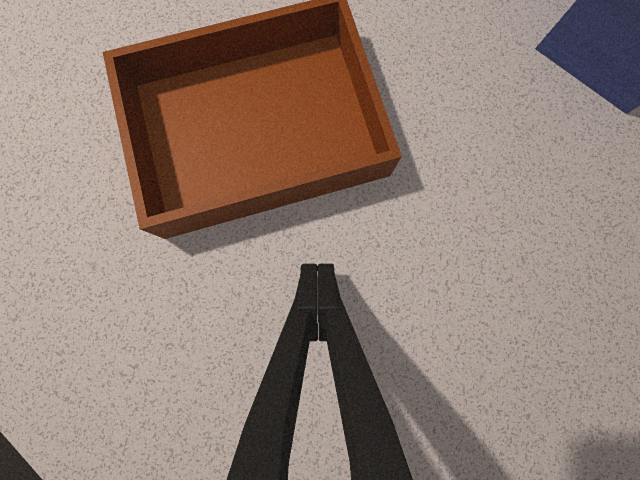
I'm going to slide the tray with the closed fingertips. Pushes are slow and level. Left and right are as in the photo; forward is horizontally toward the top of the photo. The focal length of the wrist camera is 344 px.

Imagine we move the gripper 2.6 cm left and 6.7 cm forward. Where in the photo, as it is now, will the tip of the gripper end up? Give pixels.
(263, 137)

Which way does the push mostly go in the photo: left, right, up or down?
up

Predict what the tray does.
It slides along with almost no turn.
